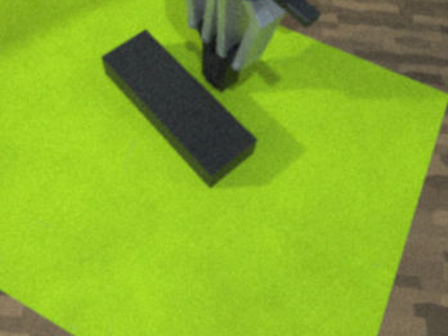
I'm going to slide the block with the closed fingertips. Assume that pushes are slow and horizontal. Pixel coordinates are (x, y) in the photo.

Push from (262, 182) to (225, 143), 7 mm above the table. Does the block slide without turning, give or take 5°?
Yes.
